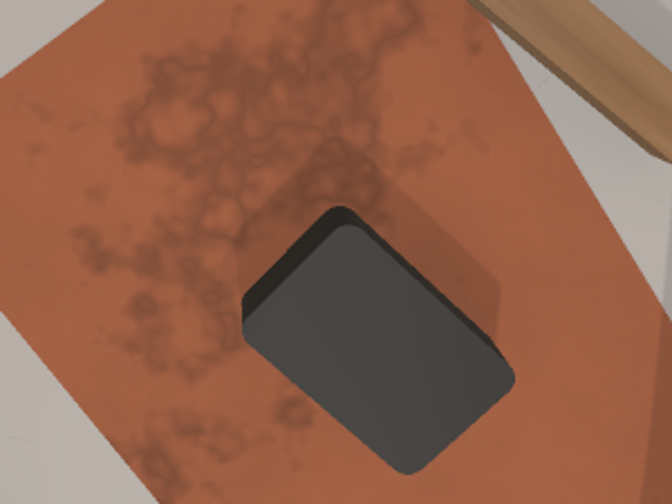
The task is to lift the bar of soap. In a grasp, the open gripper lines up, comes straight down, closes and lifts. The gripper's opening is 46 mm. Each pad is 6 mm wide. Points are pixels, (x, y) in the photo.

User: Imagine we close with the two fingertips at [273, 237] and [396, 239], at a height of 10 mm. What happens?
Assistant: It slips out as the fingers close.
